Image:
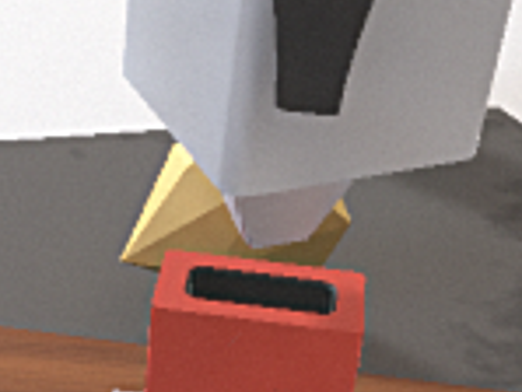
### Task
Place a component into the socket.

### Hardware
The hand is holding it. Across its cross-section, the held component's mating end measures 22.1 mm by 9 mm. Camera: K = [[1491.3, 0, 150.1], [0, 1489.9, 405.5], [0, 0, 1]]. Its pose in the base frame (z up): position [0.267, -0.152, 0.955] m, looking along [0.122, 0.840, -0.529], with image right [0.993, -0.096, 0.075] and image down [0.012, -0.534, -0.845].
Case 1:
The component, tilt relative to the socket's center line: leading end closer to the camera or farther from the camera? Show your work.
If it were straight, the component would be seen about 65° from end-on
It's seen about 57° from end-on
Its tail end leans 65 - 57 = 8° closer to the camera, so its leading end points farther from the camera
Answer: farther
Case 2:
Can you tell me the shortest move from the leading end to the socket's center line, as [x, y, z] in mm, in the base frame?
[-3.0, -8.1, 0.0]
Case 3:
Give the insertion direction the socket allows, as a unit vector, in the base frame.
[0.00, 0.00, -1.00]
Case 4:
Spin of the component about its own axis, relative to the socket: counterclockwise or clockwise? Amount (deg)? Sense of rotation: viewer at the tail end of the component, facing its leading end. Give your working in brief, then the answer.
Across its leading end, its midline runs from (246, 242) to (303, 232)
Matched to the socket, that would run from (243, 232) to (306, 241)
So it's rolled about 31° counterclockwise
Answer: counterclockwise, 31°
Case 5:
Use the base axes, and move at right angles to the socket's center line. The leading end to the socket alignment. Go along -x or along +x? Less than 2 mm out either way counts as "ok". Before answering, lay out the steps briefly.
Move right ≈ -1.1 mm, along [0.98, -0.22, 0.00]
Move farther from the camera ≈ -8.5 mm, along [0.22, 0.98, 0.00]
x: -1.1 × 0.98 + -8.5 × 0.22 = -2.9 mm
Answer: -x
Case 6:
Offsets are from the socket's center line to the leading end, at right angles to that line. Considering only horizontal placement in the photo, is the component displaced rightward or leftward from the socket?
It's displaced rightward.
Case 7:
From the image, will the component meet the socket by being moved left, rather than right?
Yes
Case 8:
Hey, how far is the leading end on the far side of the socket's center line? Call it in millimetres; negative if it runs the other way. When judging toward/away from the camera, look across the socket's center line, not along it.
8.5
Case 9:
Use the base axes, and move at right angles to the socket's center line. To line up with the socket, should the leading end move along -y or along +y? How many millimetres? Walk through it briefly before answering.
Move right ≈ -1.1 mm, along [0.98, -0.22, 0.00]
Move farther from the camera ≈ -8.5 mm, along [0.22, 0.98, 0.00]
y: -1.1 × -0.22 + -8.5 × 0.98 = -8.1 mm
Answer: -y, 8.1 mm
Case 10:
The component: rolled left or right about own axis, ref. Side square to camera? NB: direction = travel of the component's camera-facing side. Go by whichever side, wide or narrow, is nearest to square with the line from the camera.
right
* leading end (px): (275, 237)
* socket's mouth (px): (261, 289)
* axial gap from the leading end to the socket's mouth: 6.0 mm
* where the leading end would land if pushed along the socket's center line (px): (270, 268)
